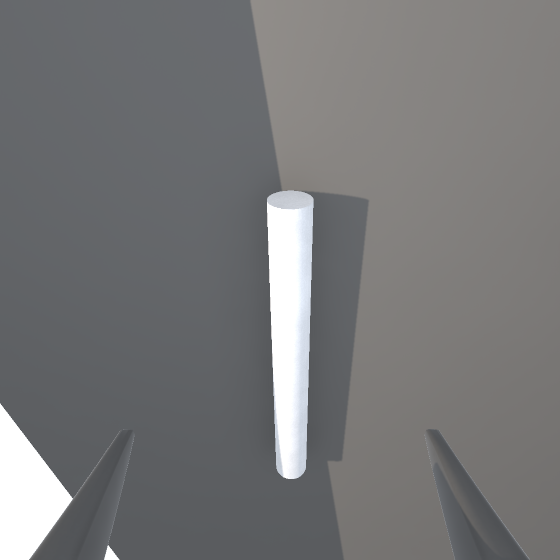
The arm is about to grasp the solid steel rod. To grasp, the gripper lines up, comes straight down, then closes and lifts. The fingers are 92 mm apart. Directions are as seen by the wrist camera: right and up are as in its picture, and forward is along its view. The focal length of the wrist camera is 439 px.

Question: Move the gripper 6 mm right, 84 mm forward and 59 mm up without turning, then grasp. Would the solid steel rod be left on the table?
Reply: Yes.

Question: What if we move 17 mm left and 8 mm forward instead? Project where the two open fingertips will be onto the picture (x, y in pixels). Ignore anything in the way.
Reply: [91, 423] and [365, 423]

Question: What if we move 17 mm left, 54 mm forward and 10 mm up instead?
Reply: [136, 366] and [345, 366]

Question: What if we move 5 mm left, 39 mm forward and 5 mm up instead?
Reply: [154, 386] and [381, 386]
